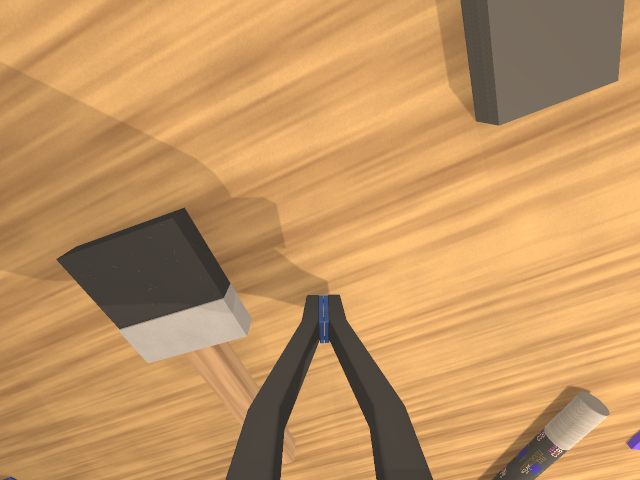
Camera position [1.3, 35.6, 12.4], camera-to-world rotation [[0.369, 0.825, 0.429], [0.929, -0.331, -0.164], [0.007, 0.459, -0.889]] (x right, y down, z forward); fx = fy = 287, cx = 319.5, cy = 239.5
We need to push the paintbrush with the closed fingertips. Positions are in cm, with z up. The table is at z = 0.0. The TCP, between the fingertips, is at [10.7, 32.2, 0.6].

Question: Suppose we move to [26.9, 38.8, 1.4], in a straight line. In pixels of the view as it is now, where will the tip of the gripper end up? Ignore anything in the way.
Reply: [496, 453]

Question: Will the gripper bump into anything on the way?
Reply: No

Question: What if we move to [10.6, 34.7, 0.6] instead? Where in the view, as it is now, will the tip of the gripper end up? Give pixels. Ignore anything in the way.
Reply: [369, 289]

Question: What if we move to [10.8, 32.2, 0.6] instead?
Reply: [324, 306]
